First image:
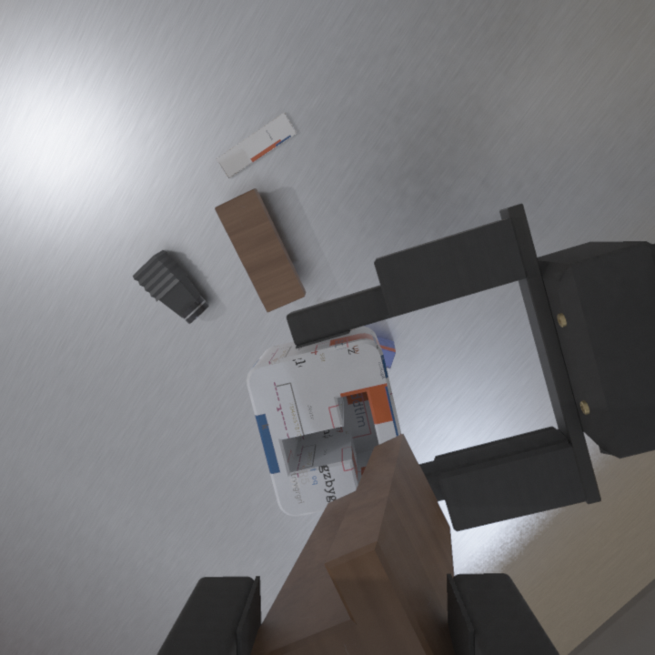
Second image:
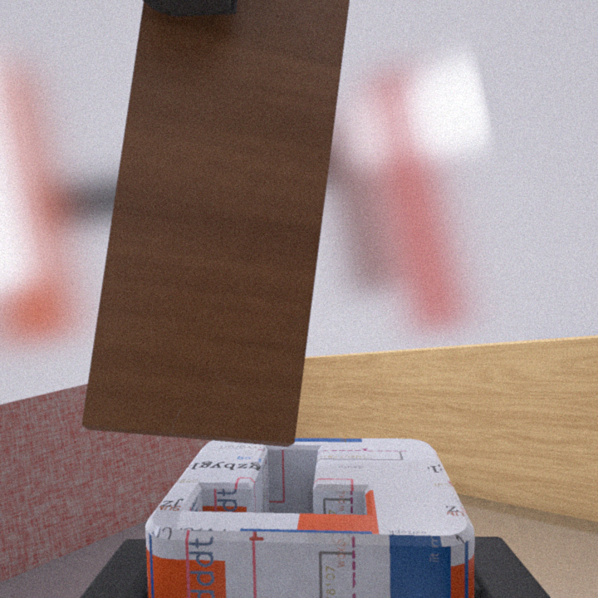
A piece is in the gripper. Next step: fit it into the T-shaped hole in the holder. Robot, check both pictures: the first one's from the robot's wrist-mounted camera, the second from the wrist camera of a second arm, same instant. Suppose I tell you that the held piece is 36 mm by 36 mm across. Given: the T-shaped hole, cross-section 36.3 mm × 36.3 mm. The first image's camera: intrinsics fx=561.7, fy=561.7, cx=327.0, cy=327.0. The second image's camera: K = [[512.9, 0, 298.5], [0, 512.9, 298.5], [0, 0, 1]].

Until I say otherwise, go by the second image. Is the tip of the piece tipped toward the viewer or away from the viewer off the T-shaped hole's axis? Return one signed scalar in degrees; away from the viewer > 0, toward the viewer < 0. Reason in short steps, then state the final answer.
If it were straight, the piece would be seen about 74° from end-on
It's seen about 79° from end-on
Its tail end leans 79 - 74 = 5° away from the viewer, so its tip points toward the viewer
=> -5
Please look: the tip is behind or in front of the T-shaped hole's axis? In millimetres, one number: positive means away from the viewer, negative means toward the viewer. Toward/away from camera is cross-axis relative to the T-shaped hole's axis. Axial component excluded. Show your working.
The second image: tip at (194, 418), T-shaped hole at (285, 473)
The first image: tip at (381, 499), T-shaped hole at (331, 447)
Let g be the gap along the axis, d the offset away from the second image's camera, and s the offset to the right in the second image
s ≈ -19.4 mm
In the second image it looks 11.3 mm out along the axis: 0.92 g + 0.38 d + 0.03 s = 11.3
In the first image it looks 18.9 mm across the axis (right is positive): -0.88 d - 0.48 s = 18.9
Solving: g = 17.4 mm, d = -10.9 mm
=> -10.9
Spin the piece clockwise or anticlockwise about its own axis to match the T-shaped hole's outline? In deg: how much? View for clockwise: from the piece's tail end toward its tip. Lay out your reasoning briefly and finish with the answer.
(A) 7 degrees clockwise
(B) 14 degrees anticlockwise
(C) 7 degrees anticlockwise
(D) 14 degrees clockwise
Across its tip, its midline runs from (108, 410) to (275, 426)
Matched to the T-shaped hole, that would run from (114, 407) to (275, 430)
So it's rolled about 14° anticlockwise
=> D
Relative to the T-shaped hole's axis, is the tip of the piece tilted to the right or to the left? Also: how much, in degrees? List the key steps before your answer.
Tip at (194, 418)
50 mm back along its center line: (226, 180)
If it were straight, that would be at (185, 172)
The difference has a component of 39.2 px to the right
At about 4.95 px/mm, that's 39.2 / 4.95 = 7.9 mm
Its tail end leans asin(7.9 / 50) = 9° that way, so its tip points to the left
=> Left, 9 degrees
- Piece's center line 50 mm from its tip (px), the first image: (364, 559)
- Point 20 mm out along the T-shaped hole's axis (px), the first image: (329, 466)
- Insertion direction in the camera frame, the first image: [0.03, -0.13, 0.99]
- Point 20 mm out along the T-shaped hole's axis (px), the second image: (283, 389)
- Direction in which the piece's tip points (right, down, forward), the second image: [-0.12, 0.99, -0.05]
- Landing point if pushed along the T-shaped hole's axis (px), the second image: (197, 501)
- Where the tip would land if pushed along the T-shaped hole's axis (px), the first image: (378, 479)
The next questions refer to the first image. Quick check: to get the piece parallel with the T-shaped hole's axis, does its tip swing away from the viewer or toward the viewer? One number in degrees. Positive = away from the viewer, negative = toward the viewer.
-6
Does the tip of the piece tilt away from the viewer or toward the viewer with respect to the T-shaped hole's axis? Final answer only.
Away
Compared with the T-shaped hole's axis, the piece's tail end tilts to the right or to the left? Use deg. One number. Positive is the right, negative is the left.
-9
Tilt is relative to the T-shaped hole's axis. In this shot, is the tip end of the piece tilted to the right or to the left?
It's tilted to the right.
